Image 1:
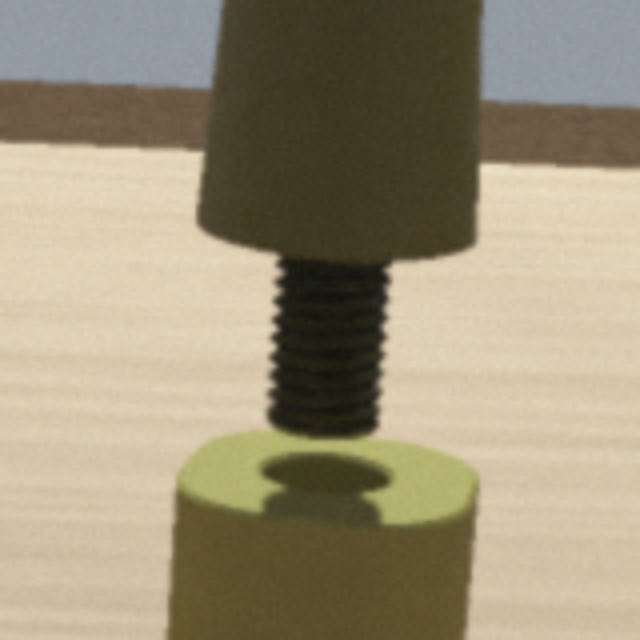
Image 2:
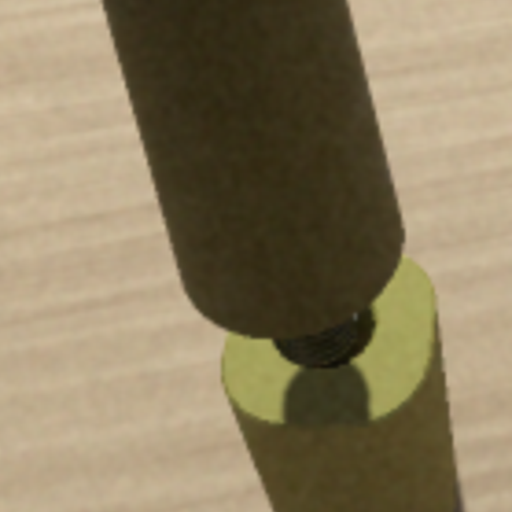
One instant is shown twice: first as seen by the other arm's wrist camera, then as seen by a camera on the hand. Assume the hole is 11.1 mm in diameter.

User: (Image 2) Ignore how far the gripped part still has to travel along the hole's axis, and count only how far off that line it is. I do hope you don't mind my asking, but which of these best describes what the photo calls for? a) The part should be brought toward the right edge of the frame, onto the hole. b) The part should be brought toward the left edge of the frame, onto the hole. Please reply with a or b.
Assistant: a

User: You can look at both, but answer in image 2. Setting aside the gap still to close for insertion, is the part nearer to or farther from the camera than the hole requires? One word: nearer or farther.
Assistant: nearer

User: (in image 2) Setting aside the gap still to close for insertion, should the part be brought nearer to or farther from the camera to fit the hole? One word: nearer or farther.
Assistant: farther

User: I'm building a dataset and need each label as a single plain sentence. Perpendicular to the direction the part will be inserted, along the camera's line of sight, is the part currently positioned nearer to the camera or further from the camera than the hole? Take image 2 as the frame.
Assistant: It is positioned nearer to the camera.
